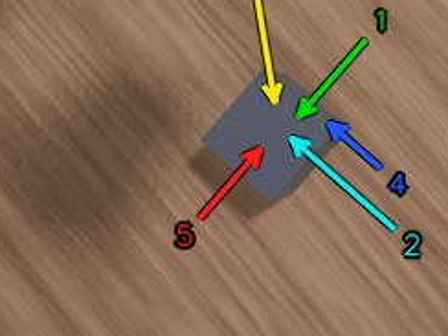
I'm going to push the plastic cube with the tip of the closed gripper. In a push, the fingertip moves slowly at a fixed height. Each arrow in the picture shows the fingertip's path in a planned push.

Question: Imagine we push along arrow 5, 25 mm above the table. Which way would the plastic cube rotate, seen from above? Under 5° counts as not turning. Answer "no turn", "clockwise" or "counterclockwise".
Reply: no turn
